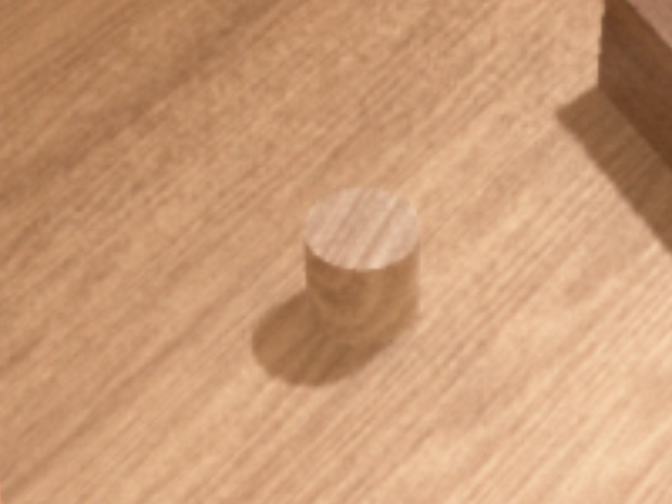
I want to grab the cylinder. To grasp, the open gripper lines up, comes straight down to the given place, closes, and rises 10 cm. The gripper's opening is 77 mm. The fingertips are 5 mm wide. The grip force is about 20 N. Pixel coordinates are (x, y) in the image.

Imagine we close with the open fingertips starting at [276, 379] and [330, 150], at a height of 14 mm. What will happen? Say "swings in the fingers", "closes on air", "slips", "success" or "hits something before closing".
slips
